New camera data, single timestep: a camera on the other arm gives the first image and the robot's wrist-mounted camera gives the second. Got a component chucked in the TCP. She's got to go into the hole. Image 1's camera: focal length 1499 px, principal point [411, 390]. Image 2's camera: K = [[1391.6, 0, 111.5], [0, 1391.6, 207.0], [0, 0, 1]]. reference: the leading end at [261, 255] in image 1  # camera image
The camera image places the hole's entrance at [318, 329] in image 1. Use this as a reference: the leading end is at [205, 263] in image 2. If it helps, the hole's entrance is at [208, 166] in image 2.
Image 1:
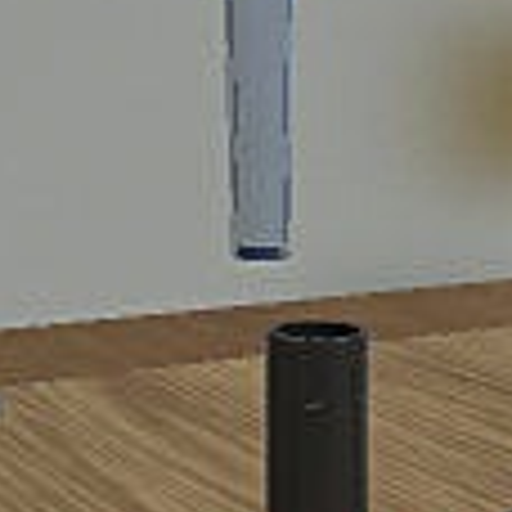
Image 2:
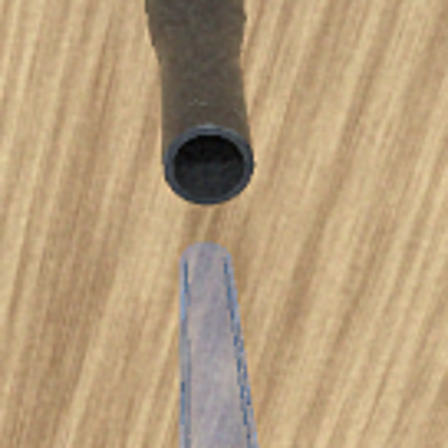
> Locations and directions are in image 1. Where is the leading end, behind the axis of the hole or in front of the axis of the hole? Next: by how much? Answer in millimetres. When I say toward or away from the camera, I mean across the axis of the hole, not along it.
9 mm behind
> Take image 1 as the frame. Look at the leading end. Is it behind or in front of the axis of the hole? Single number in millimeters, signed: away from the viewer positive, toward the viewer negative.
9
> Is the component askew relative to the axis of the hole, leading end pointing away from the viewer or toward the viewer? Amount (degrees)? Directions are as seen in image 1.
0 deg
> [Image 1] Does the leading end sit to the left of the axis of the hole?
Yes
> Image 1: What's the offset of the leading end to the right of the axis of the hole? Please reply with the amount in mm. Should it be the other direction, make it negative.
-7
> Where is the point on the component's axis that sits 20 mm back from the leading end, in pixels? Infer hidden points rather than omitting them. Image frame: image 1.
[260, 101]
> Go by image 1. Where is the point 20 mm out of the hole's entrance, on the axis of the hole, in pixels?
[318, 172]
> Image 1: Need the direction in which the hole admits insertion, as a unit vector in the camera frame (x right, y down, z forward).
[-0.02, 0.97, 0.24]
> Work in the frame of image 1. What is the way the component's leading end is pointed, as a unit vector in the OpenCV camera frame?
[-0.02, 0.97, 0.24]
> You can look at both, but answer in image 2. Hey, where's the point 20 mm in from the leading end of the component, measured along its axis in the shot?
[211, 344]
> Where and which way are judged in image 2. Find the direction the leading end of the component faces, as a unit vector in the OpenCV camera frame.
[0.02, -0.50, 0.87]
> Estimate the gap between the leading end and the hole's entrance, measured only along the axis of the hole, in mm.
8
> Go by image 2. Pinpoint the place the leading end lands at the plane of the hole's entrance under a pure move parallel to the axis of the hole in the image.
[203, 235]
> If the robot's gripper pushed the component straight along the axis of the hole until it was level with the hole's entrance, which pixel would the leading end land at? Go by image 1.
[261, 315]
